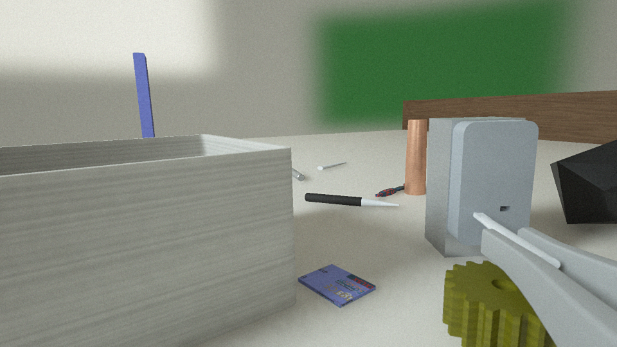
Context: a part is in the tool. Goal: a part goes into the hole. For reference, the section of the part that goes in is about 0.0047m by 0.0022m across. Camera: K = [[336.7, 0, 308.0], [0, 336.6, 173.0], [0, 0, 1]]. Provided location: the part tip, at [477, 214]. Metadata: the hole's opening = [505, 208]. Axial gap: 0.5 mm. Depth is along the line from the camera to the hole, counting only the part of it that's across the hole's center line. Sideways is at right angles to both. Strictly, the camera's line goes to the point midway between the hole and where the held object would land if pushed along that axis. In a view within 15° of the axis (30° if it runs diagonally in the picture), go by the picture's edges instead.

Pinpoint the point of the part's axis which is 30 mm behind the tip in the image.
[503, 233]
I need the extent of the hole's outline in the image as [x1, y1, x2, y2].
[499, 206, 510, 211]
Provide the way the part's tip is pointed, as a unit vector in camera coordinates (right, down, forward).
[0.12, -0.16, 0.98]
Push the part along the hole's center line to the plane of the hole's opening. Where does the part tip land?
[477, 214]
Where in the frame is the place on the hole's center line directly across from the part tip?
[505, 209]
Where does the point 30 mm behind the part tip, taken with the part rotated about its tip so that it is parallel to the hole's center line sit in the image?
[512, 235]
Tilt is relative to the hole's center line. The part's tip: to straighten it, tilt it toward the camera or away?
Toward, by 8°.
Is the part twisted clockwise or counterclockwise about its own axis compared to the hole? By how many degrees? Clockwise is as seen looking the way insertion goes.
Unclear from this view: probably between 28° clockwise and 1° counterclockwise. I'd look again from closer, or from another side.
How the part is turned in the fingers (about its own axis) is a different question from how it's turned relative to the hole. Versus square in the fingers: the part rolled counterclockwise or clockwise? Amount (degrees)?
Hard to tell from this view: probably between 13° clockwise and 16° counterclockwise. I'd look again from closer, or from another side.
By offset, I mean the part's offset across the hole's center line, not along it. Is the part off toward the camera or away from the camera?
toward the camera
